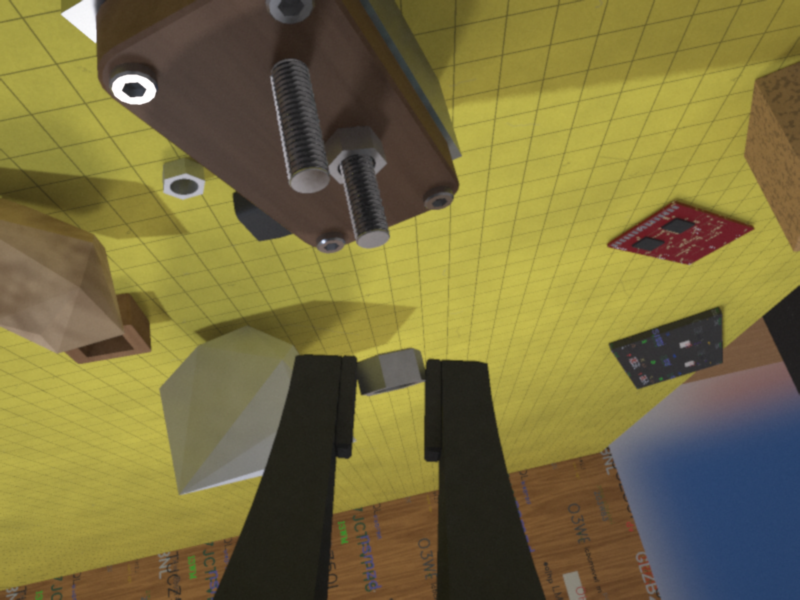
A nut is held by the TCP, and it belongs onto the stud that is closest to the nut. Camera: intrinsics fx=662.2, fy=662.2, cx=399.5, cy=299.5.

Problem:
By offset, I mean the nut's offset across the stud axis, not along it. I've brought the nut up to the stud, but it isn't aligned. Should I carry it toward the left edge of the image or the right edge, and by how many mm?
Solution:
The right edge, 1.9 mm
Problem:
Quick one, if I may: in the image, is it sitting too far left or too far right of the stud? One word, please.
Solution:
left
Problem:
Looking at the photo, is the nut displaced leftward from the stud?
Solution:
Yes
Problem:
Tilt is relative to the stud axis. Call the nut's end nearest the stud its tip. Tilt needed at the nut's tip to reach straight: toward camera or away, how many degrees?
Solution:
Away, 12°
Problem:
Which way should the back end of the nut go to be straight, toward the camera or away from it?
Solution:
Toward the camera, by 12°.
